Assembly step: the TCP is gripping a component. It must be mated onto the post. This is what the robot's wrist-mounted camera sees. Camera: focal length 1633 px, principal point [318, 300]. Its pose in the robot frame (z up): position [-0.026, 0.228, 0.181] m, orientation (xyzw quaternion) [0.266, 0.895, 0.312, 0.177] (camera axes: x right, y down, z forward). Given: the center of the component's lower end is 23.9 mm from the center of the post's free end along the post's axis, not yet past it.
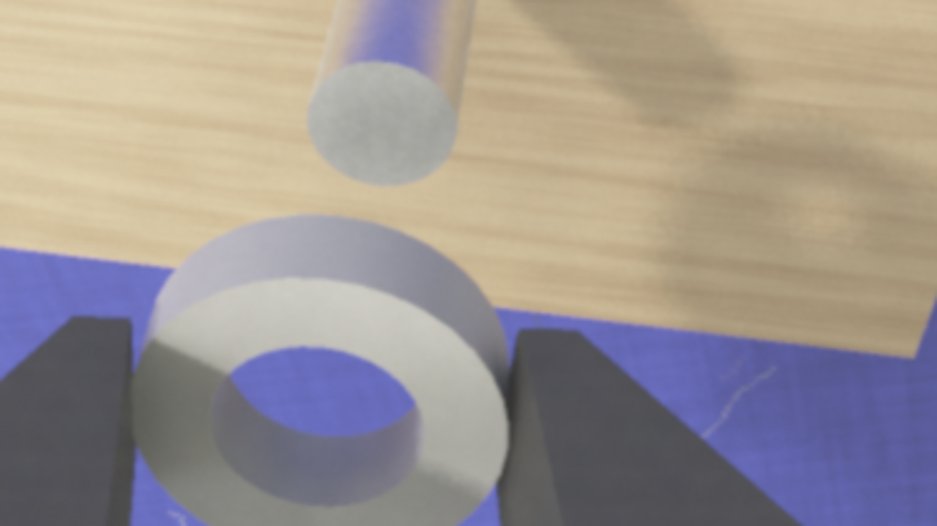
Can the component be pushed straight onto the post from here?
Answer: No. Swing the component's back end 3° farther from the camera, pivoting on its leading end. Shift the component 4.8 mm closer to the camera. Then guide it straight on.
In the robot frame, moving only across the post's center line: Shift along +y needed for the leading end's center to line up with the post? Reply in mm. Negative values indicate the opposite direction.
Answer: -3.2
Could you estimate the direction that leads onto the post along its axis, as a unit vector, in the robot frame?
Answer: [0.00, 0.00, -1.00]
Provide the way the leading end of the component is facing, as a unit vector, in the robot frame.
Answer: [0.06, 0.02, -1.00]
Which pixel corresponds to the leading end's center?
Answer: [327, 360]
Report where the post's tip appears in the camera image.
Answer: [381, 125]
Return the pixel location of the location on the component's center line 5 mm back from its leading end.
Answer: [320, 404]
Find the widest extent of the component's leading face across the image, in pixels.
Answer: 361
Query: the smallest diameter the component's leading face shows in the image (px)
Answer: 274
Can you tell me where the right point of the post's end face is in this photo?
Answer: [455, 141]
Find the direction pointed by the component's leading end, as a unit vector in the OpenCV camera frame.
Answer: [0.11, -0.62, 0.78]
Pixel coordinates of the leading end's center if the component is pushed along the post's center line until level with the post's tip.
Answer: [368, 170]
